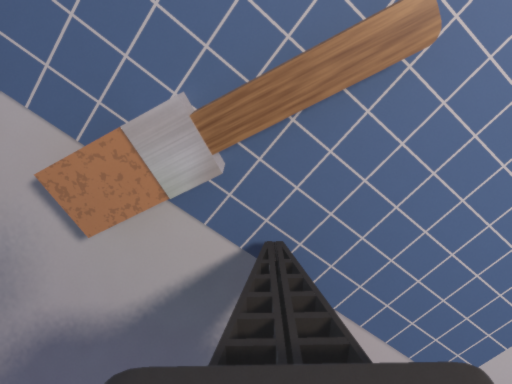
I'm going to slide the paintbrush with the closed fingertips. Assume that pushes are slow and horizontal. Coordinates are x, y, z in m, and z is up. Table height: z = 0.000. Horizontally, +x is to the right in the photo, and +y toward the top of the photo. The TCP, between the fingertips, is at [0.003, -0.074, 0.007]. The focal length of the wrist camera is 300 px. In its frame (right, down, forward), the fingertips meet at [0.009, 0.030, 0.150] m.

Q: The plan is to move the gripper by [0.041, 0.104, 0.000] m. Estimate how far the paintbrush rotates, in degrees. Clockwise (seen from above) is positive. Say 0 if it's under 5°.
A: -12

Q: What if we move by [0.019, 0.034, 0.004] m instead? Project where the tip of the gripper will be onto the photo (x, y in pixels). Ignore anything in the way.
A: [320, 192]

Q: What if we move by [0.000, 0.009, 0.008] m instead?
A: [275, 247]

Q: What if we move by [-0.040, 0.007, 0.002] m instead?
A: [191, 242]
